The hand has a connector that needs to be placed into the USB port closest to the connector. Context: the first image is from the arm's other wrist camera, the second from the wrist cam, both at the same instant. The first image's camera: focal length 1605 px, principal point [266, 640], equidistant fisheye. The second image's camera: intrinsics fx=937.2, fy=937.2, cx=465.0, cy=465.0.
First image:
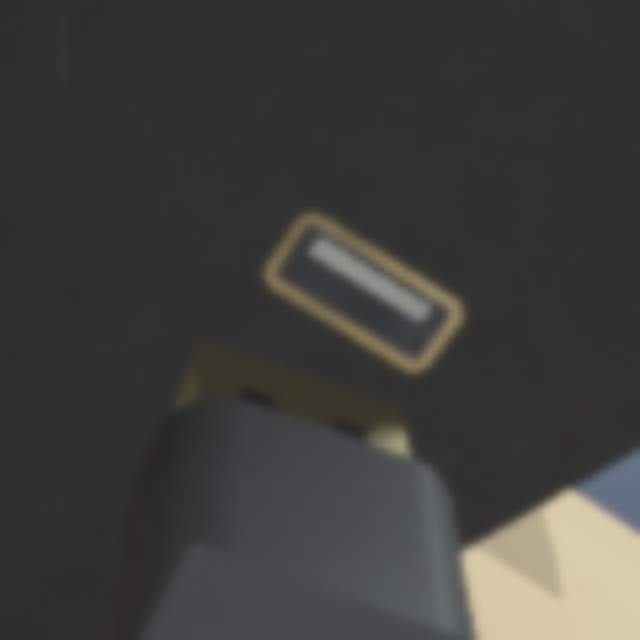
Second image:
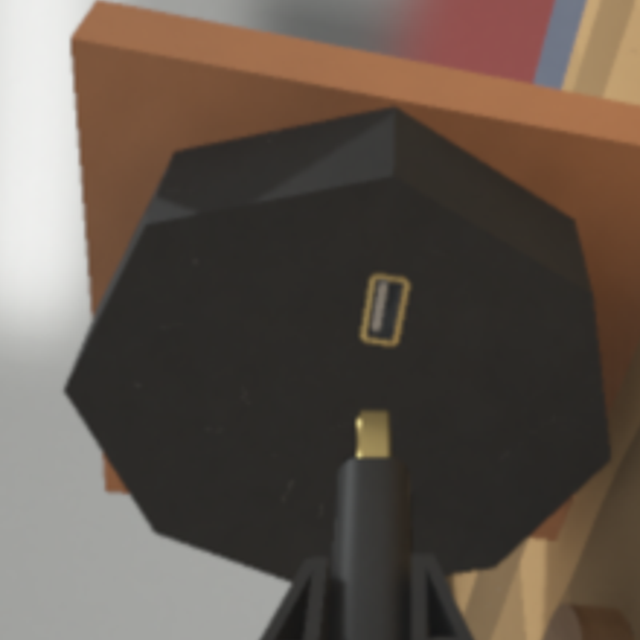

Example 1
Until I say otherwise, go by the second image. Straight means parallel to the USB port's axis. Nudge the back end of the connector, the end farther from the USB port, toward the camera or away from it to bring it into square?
Away from it
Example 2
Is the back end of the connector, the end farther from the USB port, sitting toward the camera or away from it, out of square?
Toward the camera
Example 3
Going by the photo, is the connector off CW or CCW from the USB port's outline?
It's off 12° CCW.
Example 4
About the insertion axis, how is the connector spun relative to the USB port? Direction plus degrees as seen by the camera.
CCW 12°
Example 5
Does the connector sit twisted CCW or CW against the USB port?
It sits twisted 12° CCW.
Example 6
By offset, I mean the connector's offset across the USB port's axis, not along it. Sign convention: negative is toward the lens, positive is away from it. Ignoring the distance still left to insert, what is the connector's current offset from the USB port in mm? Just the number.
5
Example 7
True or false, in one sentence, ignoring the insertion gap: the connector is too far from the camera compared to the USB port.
True, it is too far from the camera.
